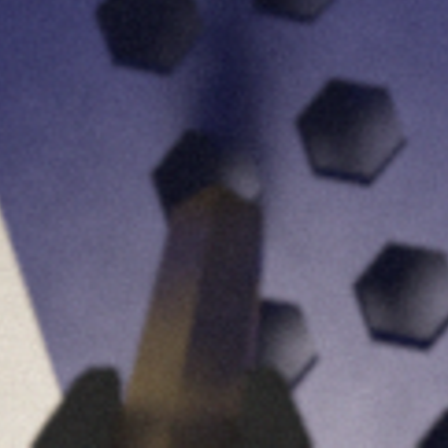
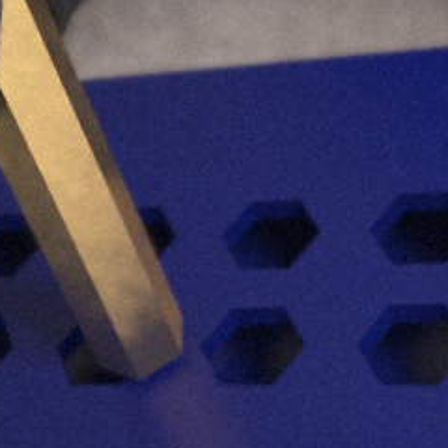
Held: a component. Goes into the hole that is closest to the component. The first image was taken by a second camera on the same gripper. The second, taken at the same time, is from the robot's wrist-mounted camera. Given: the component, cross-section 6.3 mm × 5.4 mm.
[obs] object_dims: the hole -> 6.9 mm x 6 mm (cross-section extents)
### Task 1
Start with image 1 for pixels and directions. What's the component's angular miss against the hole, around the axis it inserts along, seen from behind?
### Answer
20 degrees clockwise
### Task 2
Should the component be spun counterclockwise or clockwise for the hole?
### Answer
Counterclockwise
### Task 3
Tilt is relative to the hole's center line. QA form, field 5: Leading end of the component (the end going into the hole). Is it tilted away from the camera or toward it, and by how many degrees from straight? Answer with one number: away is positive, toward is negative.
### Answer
2°
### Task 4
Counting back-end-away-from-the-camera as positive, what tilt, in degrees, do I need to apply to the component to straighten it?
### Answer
2 degrees
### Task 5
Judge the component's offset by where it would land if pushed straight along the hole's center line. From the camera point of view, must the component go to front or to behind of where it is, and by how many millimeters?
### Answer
To front, 2 mm
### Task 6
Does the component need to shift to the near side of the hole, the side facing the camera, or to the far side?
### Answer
near
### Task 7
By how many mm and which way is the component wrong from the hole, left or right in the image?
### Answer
2 mm right
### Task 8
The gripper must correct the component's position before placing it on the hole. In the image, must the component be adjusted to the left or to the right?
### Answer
To the left
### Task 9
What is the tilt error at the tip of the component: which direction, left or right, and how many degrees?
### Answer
Left, 2°
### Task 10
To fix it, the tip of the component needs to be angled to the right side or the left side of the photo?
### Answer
It needs to be angled to the right side.
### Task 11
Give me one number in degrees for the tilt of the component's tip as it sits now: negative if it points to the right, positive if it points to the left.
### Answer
+2°
